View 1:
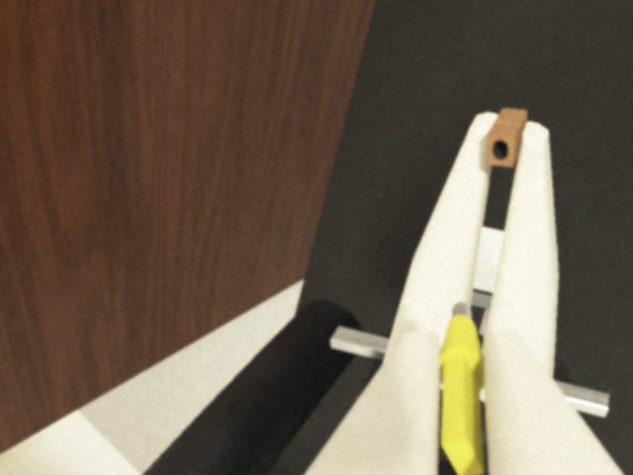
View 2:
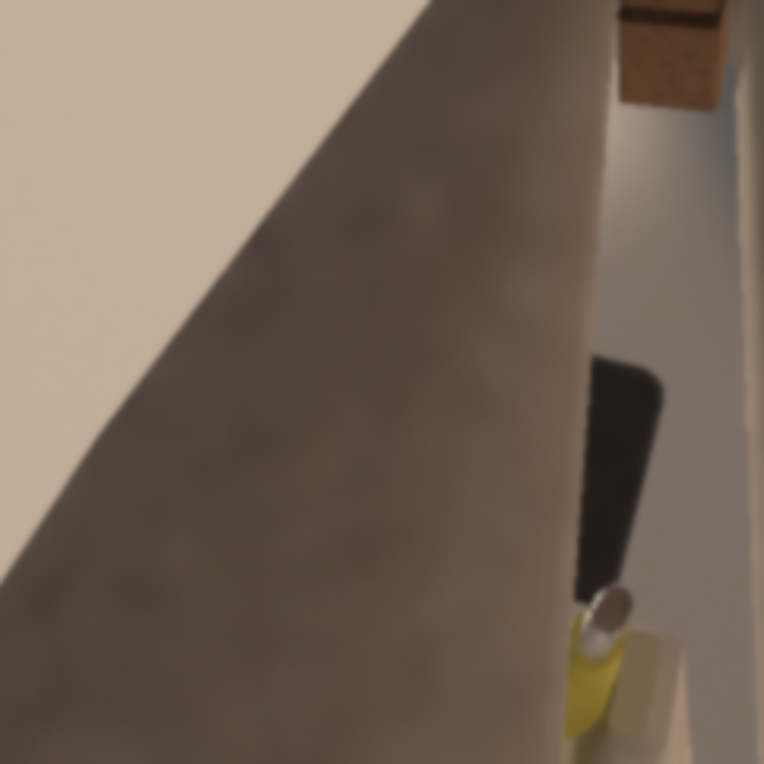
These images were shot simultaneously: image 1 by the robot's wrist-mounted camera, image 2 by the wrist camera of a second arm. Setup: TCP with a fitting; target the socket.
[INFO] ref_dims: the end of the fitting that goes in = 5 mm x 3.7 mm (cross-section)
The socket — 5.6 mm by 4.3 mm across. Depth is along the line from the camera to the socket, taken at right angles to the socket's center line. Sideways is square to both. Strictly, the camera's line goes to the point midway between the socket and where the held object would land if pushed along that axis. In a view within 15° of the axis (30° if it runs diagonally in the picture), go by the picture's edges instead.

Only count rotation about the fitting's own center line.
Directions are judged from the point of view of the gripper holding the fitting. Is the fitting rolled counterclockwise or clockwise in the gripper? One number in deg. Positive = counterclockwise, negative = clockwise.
21.8
